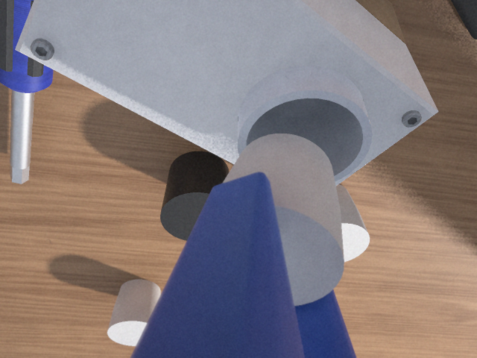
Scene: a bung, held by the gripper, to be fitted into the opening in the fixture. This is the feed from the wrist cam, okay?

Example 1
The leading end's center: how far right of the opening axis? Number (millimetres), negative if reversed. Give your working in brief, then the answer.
Leading end at [284, 174], opening at [303, 145]
Gap along the axis ≈ 3.8 mm
Pushed straight in, it lands at [283, 164]
Its miss has a component of 22.7 px left
Scale that way ≈ 3.73 px/mm
Offset = 22.7 / 3.73 = 6.1 mm
=> -6.1
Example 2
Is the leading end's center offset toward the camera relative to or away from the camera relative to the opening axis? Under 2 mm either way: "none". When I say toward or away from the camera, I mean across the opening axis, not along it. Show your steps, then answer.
Leading end at [284, 174], opening at [303, 145]
Gap along the axis ≈ 3.8 mm
Pushed straight in, it lands at [283, 164]
Its miss has a component of 16.5 px away from the camera
Scale that way ≈ 2.64 px/mm
Offset = 16.5 / 2.64 = 6.2 mm
=> away
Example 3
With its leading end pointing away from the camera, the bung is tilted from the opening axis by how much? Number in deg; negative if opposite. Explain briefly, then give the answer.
Leading end at [284, 174]
10 mm back along its center line: [279, 198]
If it were straight, that would be at [286, 203]
The difference has a component of 4.6 px toward the camera
At about 2.52 px/mm, that's 4.6 / 2.52 = 1.8 mm
Its rear end leans asin(1.8 / 10) = 10° that way, so its leading end points away from the camera
=> 10
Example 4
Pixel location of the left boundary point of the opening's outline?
[246, 152]
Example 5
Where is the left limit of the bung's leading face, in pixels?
[237, 175]
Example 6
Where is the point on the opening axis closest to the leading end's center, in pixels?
[305, 155]
